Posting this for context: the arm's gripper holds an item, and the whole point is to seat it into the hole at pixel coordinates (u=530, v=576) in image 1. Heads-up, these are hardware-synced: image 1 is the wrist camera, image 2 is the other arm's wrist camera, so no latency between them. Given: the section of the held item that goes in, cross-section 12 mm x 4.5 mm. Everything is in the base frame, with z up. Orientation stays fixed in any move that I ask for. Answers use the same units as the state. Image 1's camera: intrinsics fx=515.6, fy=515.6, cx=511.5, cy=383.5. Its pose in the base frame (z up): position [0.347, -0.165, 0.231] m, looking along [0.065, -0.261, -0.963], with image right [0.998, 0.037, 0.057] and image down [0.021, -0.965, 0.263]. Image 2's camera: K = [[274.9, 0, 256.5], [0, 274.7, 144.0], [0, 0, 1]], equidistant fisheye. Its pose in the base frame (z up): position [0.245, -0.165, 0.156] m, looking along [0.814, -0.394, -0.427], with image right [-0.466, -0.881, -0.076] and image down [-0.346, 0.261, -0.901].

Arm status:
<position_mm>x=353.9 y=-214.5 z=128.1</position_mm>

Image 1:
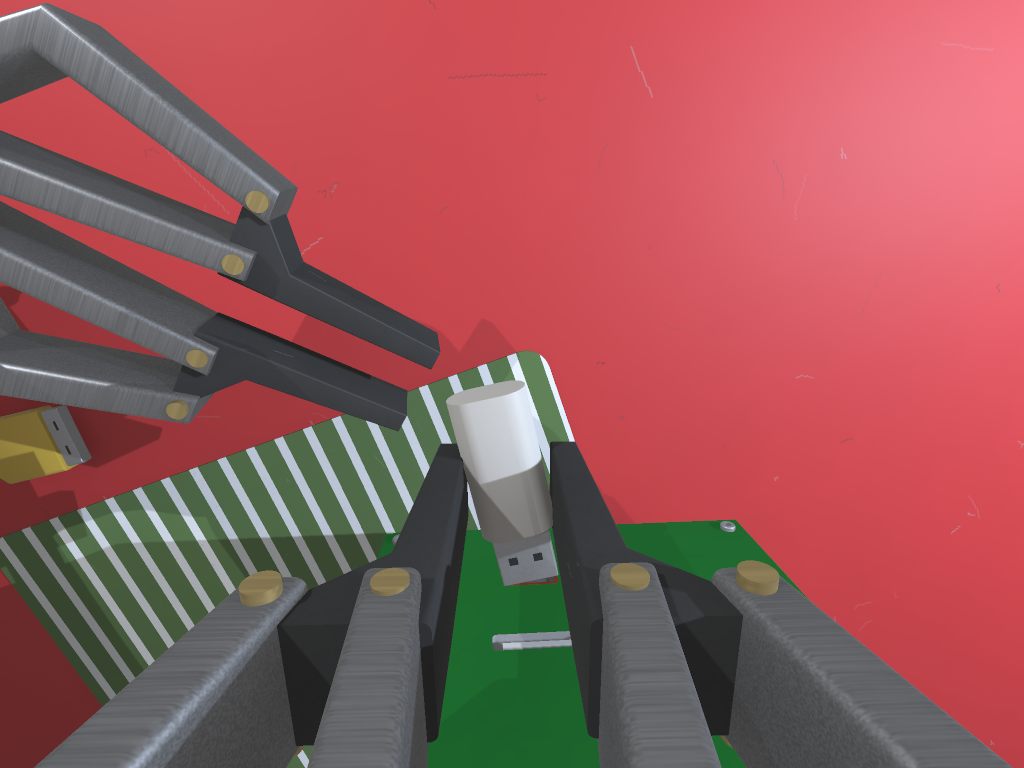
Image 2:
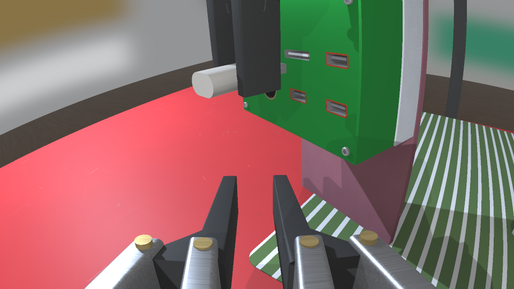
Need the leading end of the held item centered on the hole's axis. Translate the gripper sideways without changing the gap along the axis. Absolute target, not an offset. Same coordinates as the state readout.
x=355.4 y=-214.4 z=110.5
